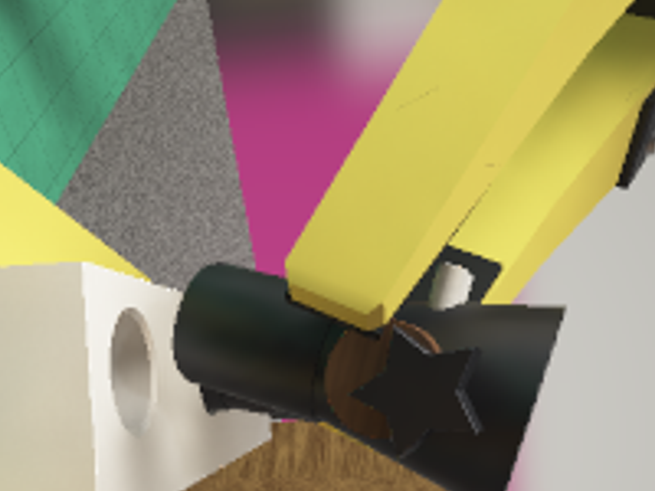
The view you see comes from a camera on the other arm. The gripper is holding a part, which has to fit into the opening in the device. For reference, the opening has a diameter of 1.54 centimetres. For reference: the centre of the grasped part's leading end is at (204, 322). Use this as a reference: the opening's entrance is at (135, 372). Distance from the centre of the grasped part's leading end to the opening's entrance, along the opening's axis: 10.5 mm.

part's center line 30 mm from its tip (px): (442, 389)
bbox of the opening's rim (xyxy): [112, 313, 156, 431]
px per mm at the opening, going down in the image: 7.7
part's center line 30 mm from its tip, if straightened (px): (455, 309)
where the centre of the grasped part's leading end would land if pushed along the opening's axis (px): (123, 326)

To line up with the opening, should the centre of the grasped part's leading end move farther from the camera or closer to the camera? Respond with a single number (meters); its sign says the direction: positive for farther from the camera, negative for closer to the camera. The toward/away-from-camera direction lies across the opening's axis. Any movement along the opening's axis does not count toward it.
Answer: +0.0032

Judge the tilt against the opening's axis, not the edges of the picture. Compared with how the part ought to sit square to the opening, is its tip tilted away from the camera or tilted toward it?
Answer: Away from the camera

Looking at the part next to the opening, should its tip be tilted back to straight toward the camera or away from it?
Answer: Its tip should be tilted back toward the camera.

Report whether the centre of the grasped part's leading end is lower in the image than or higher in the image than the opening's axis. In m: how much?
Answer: higher, 0.0059 m

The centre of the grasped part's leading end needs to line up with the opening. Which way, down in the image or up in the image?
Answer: down

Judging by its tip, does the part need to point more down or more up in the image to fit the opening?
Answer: down
